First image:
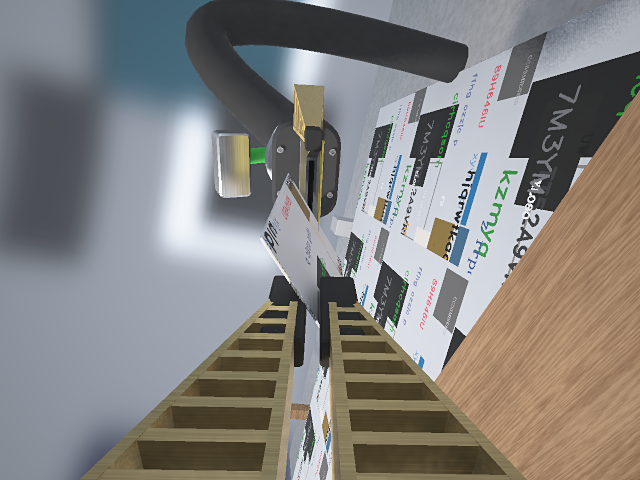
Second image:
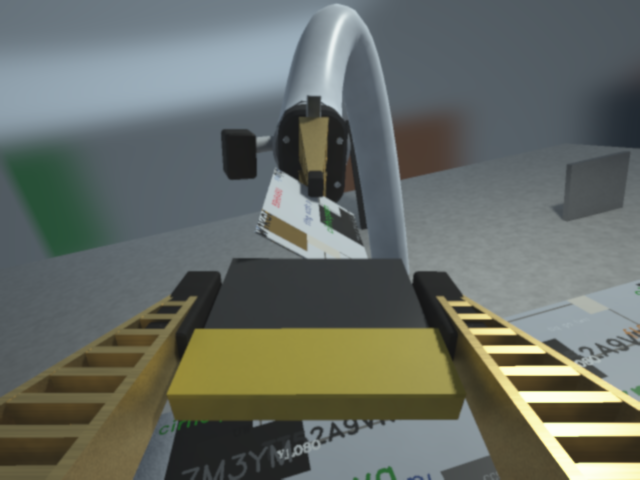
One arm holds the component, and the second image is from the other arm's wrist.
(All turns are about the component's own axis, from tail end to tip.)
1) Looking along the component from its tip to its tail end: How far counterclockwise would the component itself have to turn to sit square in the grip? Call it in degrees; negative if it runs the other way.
31

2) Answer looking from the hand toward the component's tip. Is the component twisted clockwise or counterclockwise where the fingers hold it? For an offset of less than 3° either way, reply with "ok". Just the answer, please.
counterclockwise

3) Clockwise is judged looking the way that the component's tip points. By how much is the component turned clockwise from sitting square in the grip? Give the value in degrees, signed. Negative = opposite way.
-31

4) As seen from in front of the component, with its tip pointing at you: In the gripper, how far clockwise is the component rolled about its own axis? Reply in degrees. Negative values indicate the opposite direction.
31
